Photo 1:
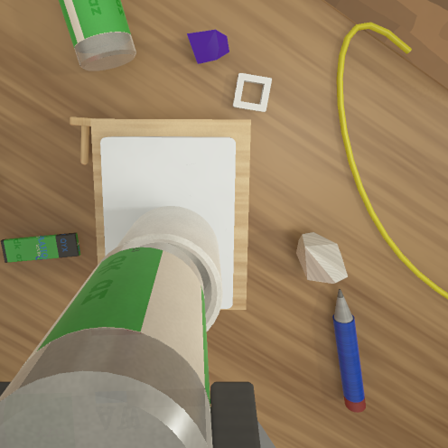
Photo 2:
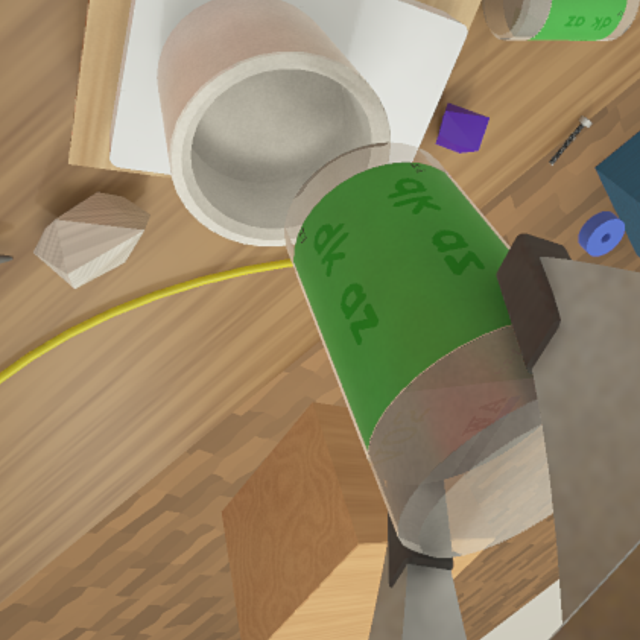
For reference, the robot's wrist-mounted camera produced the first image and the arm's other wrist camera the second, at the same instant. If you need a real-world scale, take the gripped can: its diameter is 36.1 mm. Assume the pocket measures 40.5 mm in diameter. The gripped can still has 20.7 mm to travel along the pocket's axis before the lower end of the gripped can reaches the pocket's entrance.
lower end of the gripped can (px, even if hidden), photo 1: (148, 291)
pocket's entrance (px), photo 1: (160, 293)
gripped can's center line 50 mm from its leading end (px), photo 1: (107, 427)
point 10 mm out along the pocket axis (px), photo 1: (156, 307)
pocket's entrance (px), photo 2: (289, 159)
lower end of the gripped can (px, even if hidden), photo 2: (368, 213)
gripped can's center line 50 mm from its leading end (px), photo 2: (486, 413)
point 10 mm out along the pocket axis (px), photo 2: (300, 182)
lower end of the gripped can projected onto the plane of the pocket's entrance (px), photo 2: (339, 165)
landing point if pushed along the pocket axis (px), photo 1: (157, 264)

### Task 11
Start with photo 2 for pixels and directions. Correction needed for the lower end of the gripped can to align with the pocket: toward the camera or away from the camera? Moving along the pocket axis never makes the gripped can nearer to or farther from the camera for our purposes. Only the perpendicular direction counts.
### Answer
toward

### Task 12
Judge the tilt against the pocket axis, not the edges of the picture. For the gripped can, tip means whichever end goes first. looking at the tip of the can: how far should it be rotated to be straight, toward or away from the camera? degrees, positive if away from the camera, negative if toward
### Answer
+2.5°

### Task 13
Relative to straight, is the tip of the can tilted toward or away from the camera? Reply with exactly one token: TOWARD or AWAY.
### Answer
TOWARD

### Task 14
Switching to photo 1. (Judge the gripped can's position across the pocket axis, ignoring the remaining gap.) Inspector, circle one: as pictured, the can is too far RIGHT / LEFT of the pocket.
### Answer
Left
